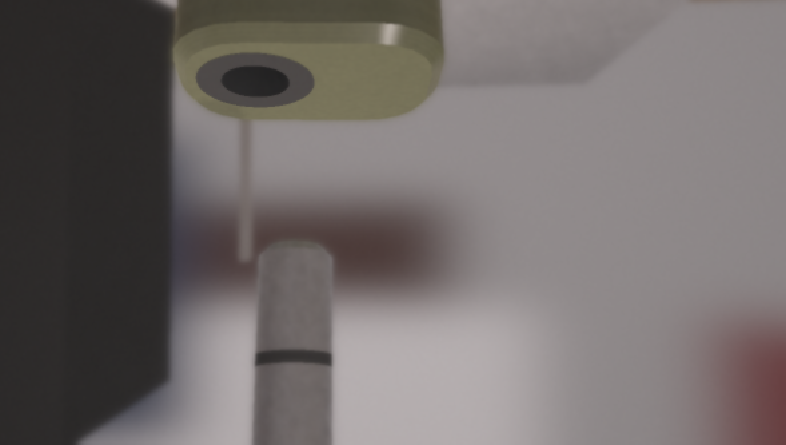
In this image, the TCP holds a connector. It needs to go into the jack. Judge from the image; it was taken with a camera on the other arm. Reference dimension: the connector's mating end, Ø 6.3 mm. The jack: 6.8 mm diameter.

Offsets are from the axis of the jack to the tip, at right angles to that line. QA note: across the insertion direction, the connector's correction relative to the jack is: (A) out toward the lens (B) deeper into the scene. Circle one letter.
B

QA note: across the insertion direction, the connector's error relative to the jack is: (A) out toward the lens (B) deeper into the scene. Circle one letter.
A

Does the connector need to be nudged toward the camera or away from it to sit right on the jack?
Away from it

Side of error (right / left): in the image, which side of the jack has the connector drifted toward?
Right

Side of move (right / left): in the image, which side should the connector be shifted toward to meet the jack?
Left
